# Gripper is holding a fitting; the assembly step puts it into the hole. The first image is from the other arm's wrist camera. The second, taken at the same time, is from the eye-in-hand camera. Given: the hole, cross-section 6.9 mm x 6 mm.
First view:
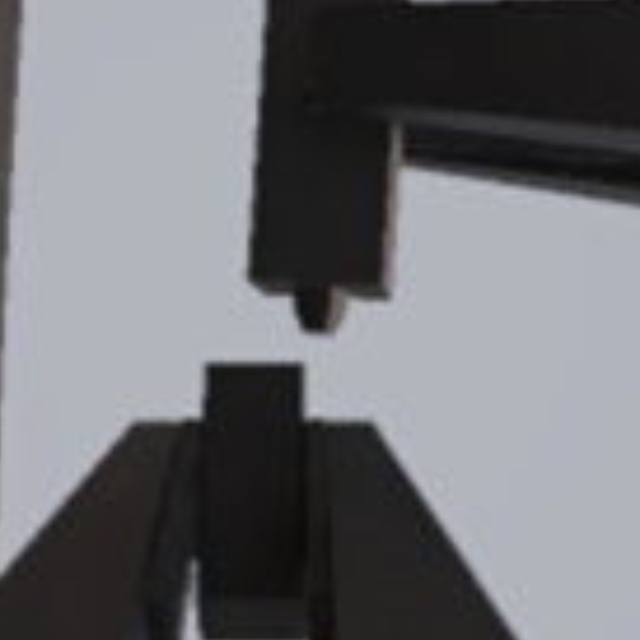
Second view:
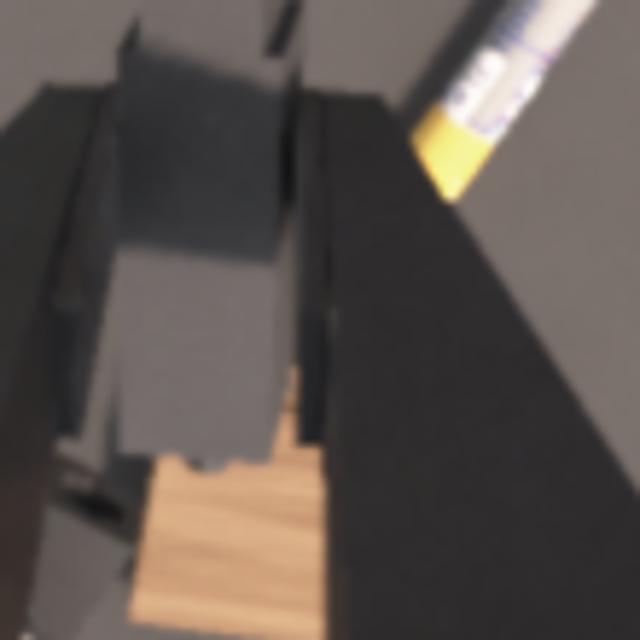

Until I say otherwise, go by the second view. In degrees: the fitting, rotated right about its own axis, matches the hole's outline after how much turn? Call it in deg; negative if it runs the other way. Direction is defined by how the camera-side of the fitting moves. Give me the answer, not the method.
7

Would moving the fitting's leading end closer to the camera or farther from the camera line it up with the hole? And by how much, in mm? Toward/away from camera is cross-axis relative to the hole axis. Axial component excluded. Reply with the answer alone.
farther, 5 mm

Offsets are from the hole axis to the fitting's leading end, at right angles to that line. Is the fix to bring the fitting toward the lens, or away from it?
Away from the lens, 5 mm.

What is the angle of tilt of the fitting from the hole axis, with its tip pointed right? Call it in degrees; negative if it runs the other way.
28

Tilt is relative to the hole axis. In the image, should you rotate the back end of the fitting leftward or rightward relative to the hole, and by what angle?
Rightward, 28°

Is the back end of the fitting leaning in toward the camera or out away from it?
toward
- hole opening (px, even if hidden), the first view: (255, 388)
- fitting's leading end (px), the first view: (318, 334)
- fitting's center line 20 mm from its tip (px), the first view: (329, 161)
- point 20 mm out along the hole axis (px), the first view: (258, 242)
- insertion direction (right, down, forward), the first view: [0.00, 0.79, -0.61]
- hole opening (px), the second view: (93, 497)
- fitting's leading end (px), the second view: (207, 465)
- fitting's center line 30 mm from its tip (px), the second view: (213, 144)
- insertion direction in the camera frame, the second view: [-0.51, 0.84, 0.19]
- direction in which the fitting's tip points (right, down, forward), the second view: [-0.02, 0.96, 0.28]
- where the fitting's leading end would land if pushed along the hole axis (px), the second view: (142, 561)
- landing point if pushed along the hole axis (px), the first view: (318, 417)
